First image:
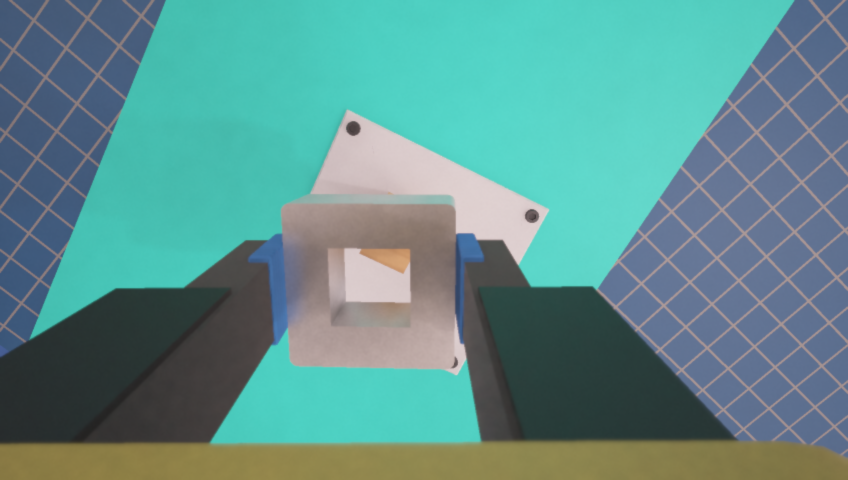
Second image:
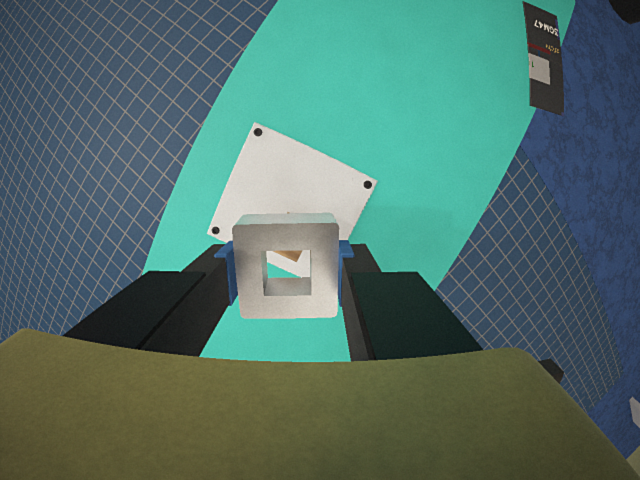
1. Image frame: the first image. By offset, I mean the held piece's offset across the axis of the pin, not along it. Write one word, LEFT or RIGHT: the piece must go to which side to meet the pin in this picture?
RIGHT
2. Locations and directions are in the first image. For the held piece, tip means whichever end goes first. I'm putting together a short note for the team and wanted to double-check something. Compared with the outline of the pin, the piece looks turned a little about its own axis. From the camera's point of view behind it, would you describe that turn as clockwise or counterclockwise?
Counterclockwise
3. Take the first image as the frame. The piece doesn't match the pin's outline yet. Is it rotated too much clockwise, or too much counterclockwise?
It's rotated too much counterclockwise.
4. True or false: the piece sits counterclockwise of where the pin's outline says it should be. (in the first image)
True.
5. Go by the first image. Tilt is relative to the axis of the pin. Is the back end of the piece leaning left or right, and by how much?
Left, 3°
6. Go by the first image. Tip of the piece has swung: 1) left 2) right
2
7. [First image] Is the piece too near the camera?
No
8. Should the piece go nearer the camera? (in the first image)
Yes
